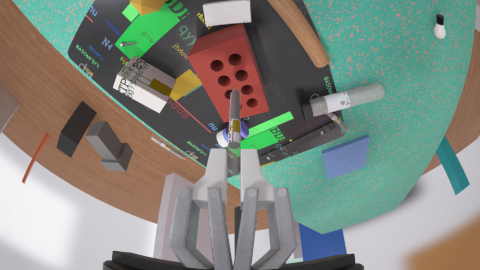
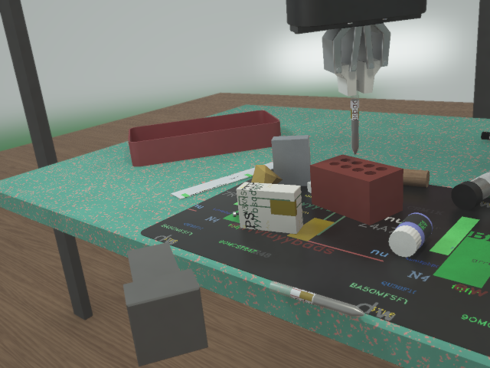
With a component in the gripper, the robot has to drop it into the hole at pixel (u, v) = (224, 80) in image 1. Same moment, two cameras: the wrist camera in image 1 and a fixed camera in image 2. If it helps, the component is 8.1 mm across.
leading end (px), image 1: (235, 88)
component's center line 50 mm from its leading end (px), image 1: (234, 135)
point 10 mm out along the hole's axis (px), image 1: (223, 87)
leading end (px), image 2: (355, 154)
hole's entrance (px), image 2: (346, 166)
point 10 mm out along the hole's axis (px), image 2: (345, 157)
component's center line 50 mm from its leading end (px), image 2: (354, 107)
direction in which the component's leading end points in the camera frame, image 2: [0.09, 0.92, 0.38]
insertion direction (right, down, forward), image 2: [0.09, 0.94, 0.33]
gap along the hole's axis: 11.4 mm
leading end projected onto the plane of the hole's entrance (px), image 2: (355, 165)
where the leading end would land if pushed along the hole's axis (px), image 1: (235, 81)
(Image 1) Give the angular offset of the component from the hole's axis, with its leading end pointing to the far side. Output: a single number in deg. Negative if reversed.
-3
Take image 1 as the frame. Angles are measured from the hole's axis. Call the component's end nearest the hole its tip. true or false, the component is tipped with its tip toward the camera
true
